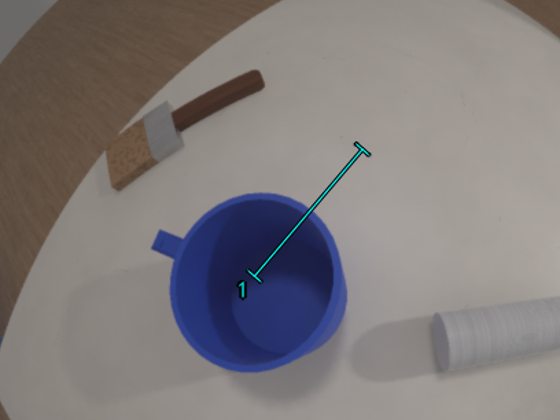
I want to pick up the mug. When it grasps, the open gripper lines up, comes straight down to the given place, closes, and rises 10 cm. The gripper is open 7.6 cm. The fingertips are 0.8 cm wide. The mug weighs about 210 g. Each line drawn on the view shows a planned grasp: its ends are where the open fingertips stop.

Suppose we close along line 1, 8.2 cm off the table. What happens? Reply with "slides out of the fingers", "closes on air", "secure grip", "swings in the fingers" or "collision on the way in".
closes on air
